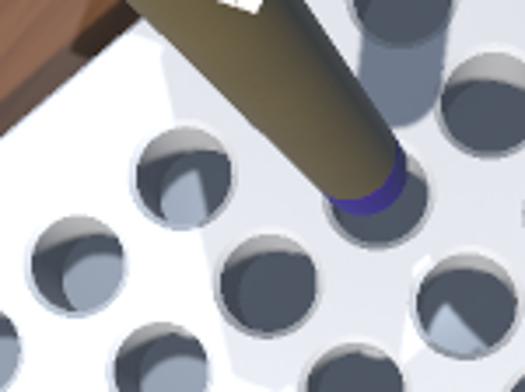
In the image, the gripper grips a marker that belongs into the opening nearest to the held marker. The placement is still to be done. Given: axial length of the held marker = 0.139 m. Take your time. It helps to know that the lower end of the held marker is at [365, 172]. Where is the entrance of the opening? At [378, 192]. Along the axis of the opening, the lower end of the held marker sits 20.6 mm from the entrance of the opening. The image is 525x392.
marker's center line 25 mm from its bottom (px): [335, 137]
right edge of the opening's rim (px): [428, 191]
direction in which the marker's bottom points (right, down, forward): [0.26, 0.00, 0.97]
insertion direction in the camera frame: [0.18, -0.03, 0.98]
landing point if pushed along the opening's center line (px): [374, 193]
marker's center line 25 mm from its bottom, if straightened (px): [352, 141]
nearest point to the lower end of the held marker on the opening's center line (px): [369, 171]
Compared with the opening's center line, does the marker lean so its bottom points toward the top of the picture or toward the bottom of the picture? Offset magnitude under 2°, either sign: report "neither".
neither
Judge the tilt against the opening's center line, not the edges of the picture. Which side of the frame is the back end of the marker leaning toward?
Left
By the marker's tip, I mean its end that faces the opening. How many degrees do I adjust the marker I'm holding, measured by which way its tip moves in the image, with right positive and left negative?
-5°
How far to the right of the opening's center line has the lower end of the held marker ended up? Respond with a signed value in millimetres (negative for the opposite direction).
-0.6
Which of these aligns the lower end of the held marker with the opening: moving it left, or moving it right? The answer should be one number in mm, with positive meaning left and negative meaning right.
-0.6
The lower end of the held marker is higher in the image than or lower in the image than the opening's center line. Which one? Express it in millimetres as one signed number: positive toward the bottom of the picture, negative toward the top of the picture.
0.1
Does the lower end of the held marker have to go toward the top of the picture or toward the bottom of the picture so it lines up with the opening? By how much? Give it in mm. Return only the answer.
0.1 mm up
